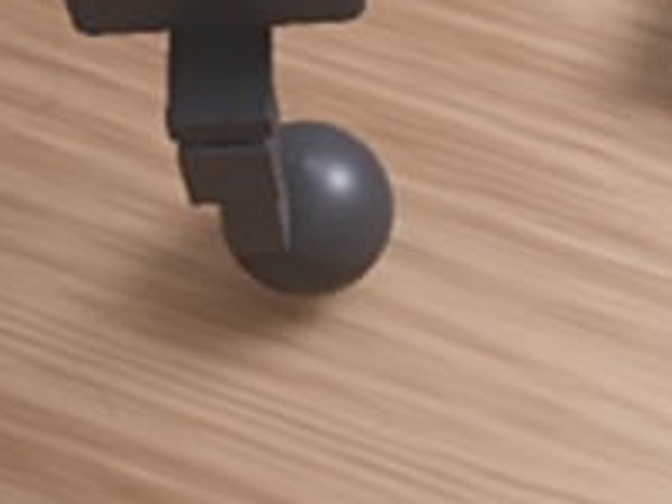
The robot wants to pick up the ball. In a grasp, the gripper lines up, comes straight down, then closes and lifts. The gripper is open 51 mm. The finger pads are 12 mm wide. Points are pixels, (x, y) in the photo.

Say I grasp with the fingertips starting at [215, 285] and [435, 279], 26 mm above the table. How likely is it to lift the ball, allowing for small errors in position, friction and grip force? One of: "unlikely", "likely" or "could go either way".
unlikely
